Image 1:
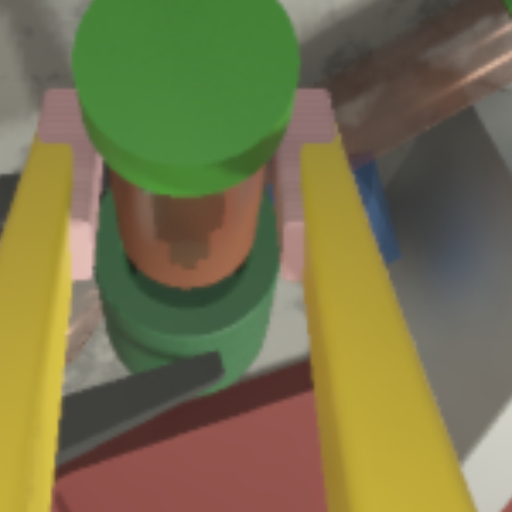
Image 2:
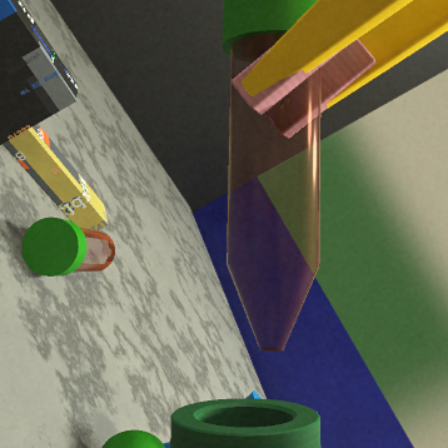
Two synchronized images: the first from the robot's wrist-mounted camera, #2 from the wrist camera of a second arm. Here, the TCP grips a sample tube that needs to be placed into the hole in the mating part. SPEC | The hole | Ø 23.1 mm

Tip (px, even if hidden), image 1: (187, 251)
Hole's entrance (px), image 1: (185, 241)
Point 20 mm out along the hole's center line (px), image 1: (185, 206)
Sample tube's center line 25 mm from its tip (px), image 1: (186, 208)
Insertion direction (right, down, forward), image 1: [0.03, 0.49, 0.87]
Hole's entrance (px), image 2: (245, 413)
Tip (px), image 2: (271, 349)
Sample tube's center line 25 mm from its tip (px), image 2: (273, 244)
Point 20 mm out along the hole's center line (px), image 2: (245, 329)
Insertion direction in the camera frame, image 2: [0.00, 1.00, -0.10]
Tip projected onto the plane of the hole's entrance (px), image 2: (271, 415)
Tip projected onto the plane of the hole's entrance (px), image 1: (187, 276)
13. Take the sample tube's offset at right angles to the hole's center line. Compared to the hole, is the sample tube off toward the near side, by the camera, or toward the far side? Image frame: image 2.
Toward the near side, 1 mm.
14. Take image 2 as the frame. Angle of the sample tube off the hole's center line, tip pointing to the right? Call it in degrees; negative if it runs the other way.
-1
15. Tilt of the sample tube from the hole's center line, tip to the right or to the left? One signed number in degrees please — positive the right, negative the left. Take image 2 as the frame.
-1
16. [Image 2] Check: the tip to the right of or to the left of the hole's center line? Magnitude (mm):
Right, 6 mm
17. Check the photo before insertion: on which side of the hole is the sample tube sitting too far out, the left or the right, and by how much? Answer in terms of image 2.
The right, 6 mm
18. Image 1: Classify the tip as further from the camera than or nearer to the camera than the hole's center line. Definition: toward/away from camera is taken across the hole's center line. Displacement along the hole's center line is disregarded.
Nearer
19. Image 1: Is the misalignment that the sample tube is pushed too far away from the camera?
No
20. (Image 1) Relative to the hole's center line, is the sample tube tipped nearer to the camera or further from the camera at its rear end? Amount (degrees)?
Nearer, 1 deg
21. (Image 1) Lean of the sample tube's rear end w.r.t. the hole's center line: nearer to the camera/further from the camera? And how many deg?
Nearer, 1 deg
